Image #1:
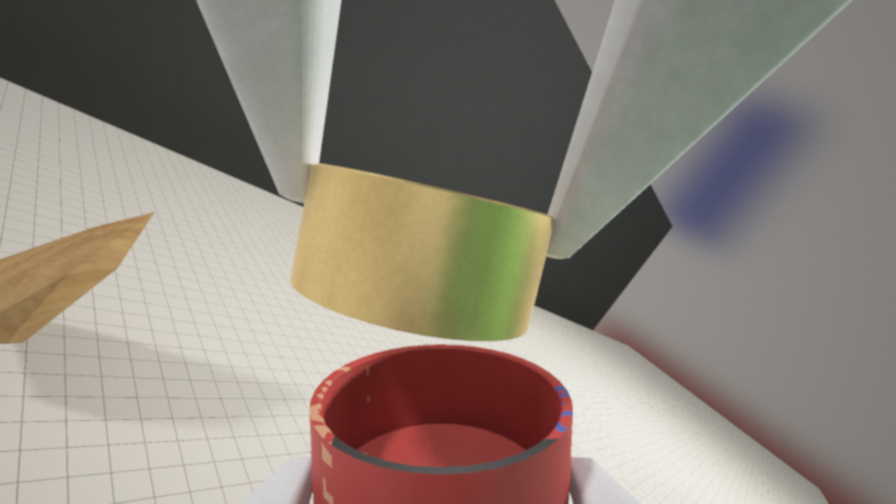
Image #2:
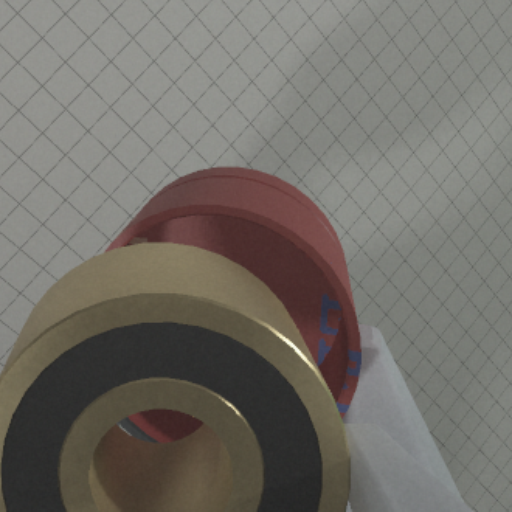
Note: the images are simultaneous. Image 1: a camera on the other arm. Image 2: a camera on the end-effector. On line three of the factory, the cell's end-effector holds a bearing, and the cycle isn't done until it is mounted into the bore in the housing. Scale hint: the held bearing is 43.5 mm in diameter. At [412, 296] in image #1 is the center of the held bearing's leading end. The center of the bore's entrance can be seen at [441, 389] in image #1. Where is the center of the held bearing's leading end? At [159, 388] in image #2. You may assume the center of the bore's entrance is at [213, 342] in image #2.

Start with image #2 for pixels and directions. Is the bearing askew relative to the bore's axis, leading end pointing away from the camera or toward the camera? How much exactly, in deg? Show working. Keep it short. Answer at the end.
Leading end at [159, 388]
10 mm back along its center line: [160, 428]
If it were straight, that would be at [143, 429]
The difference has a component of 6.5 px toward the camera
At about 6.9 px/mm, that's 6.5 / 6.9 = 0.9 mm
Its rear end leans asin(0.9 / 10) = 5° that way, so its leading end points away from the camera
=> away, 5°
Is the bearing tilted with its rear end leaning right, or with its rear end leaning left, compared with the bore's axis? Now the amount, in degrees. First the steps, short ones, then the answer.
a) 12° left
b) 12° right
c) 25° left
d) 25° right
Leading end at [159, 388]
10 mm back along its center line: [160, 428]
If it were straight, that would be at [143, 429]
The difference has a component of 15.5 px right
At about 7.83 px/mm, that's 15.5 / 7.83 = 2.0 mm
Its rear end leans asin(2.0 / 10) = 12° that way, so its leading end points left
=> b
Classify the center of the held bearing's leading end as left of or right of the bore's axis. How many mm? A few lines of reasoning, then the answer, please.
Leading end at [159, 388], bore at [213, 342]
Gap along the axis ≈ 17.9 mm
Pushed straight in, it lands at [181, 333]
Its miss has a component of 32.9 px left
Scale that way ≈ 5.98 px/mm
Offset = 32.9 / 5.98 = 5.5 mm
=> left, 5.5 mm
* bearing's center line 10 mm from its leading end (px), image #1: [423, 244]
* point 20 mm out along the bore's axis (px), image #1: [441, 287]
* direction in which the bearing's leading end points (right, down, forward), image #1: [-0.22, 0.97, 0.09]
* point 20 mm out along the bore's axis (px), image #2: [194, 408]
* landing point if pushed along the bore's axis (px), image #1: [412, 387]
